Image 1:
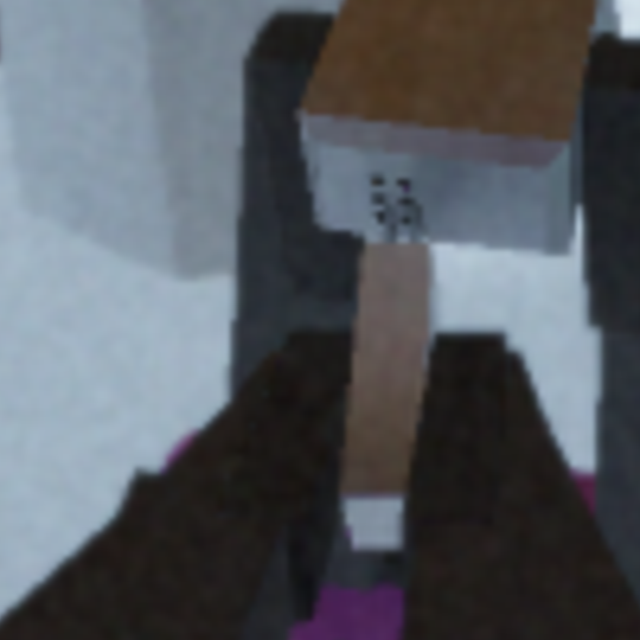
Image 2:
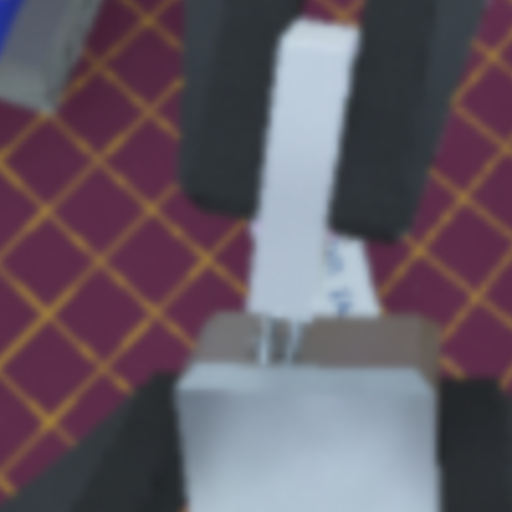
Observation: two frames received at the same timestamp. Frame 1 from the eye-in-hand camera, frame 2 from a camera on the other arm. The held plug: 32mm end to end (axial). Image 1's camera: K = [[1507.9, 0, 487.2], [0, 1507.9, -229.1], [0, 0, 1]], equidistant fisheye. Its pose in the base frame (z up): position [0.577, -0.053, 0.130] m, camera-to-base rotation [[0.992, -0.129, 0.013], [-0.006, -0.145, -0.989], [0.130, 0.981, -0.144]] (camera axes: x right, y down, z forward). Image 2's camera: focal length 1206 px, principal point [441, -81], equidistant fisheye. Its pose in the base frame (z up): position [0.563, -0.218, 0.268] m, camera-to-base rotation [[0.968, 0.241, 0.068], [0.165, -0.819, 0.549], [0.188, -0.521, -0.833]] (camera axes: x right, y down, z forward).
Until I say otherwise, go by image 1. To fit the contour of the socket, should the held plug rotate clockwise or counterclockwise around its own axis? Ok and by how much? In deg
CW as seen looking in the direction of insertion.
Can't tell exactly from this view: somewhere between 26.0 deg clockwise and 8.0 deg counterclockwise. A closer look or another angle would help.

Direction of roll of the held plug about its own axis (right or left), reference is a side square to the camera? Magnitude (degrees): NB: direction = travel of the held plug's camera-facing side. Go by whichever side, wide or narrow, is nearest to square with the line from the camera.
Can't tell exactly from this view: probably between 11.0 deg left and 25.0 deg right. I'd look again from closer, or from another side.

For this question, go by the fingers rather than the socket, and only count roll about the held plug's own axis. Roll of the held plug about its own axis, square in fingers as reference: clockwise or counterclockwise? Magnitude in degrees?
Unclear from this view: somewhere between 24.0 deg clockwise and 10.0 deg counterclockwise. I'd look again from closer, or from another side.

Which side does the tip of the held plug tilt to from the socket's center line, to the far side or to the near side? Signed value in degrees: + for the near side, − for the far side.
-2.9

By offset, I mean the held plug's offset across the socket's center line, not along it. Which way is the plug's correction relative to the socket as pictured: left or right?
Left

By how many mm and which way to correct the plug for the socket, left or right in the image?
1.8 mm left
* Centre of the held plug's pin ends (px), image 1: [406, 226]
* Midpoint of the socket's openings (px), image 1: [393, 201]
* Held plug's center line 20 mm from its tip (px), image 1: [392, 401]
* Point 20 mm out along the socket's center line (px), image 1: [339, 374]
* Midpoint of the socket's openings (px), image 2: [274, 341]
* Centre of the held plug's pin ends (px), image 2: [280, 350]
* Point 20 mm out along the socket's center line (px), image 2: [262, 152]
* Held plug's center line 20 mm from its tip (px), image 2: [304, 160]
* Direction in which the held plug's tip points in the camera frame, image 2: [-0.15, 0.98, 0.11]
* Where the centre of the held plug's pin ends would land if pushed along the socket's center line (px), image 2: [280, 354]
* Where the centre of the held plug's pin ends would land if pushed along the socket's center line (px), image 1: [407, 222]
